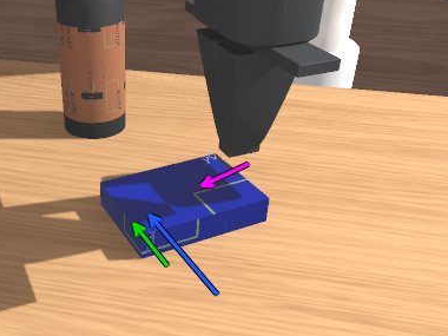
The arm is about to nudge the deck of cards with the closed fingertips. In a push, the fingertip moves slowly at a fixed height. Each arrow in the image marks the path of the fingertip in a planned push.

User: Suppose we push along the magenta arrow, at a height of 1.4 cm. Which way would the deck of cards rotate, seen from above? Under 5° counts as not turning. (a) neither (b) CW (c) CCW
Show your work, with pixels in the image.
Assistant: The push goes from [247, 164] to [202, 185].
In the image, it goes mostly left.
The center of mass is at [182, 201]. Projected to the push's height, it's at [182, 195].
The push's line passes through the center of mass.
Pushing left, through the center of mass, slides it with almost no turn.
Answer: a
